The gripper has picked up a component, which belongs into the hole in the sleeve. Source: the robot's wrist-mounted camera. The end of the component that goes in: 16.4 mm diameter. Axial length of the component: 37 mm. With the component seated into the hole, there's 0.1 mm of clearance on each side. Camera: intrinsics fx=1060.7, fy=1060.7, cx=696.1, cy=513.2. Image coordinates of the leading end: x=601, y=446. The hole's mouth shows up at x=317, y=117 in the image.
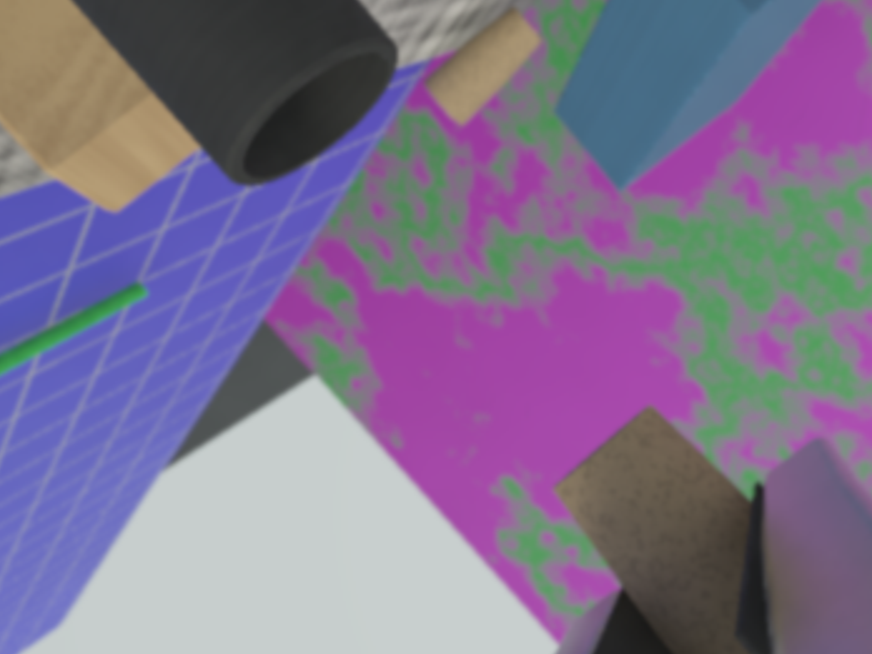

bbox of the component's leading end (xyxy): [552, 403, 650, 488]
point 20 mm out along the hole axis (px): x=464, y=288
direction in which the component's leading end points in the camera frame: [-0.65, -0.75, -0.13]
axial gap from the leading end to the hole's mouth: 40 mm
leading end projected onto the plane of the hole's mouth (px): x=322, y=119
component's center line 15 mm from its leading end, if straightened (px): x=697, y=559

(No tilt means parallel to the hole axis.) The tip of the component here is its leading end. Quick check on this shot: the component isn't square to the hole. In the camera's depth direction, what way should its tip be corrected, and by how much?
Toward the camera, 2°

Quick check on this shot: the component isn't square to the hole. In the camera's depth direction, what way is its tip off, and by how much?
Away from the camera, 2°

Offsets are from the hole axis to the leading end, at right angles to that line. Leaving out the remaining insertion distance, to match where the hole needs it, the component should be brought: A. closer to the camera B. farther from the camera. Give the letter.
A

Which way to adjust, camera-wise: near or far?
Near.
